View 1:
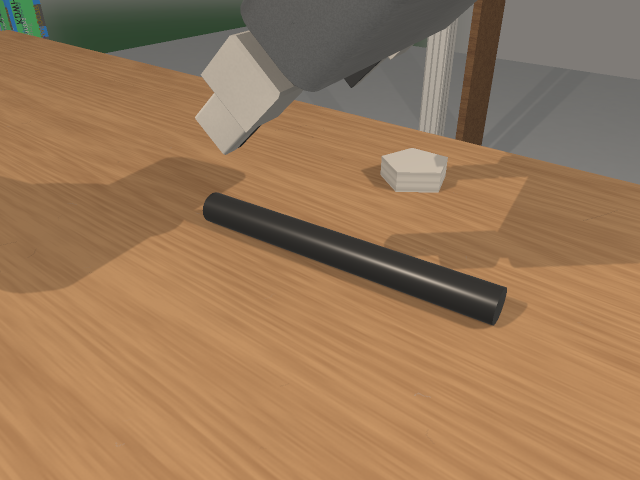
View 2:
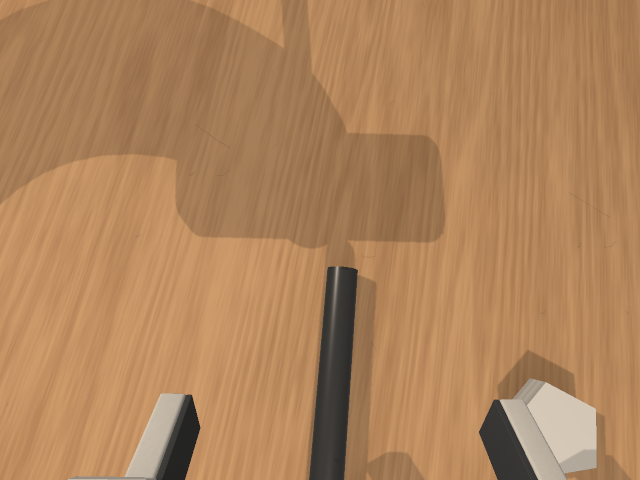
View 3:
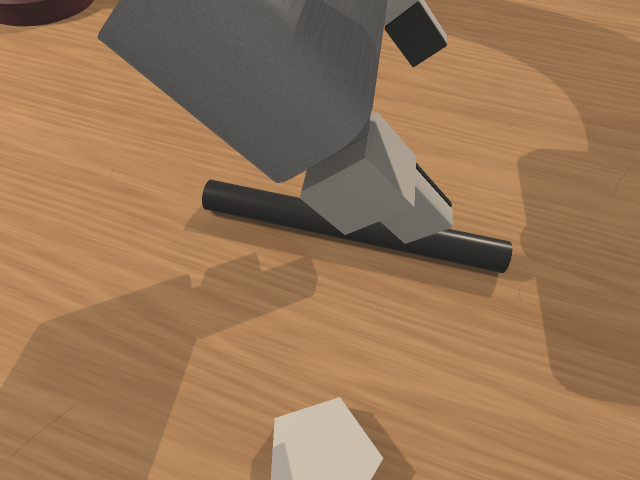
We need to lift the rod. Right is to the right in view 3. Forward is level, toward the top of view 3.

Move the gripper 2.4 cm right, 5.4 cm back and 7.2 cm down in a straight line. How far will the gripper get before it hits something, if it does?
About 7.9 cm
